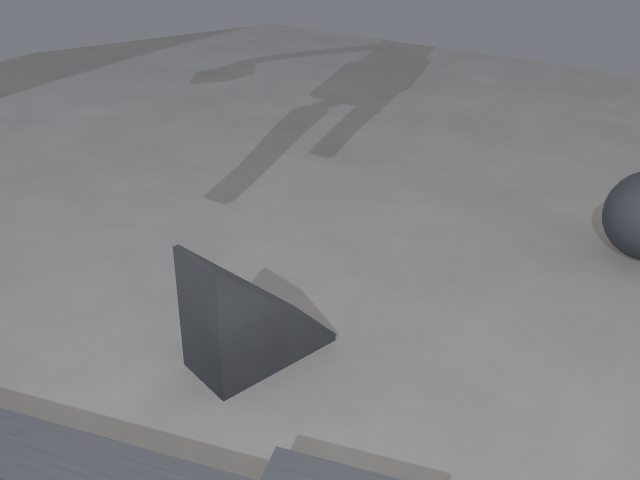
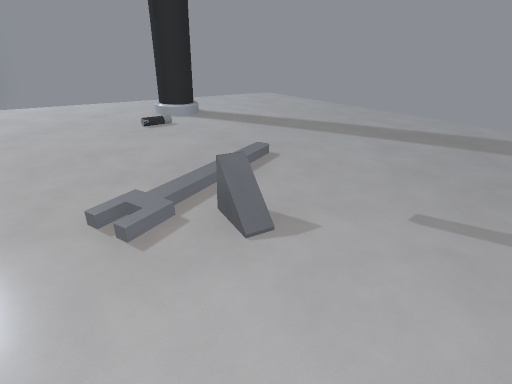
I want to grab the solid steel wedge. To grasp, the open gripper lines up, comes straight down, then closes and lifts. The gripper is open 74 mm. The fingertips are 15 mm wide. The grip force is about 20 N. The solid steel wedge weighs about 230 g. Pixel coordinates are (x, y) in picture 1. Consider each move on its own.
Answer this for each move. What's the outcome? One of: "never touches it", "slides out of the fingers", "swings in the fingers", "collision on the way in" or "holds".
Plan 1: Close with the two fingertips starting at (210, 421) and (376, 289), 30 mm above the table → never touches it
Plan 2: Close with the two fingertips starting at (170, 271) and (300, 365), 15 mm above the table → holds
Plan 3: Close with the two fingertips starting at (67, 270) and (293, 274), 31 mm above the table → slides out of the fingers
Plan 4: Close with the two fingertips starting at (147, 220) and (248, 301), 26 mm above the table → collision on the way in
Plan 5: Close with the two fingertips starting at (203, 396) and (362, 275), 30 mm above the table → never touches it
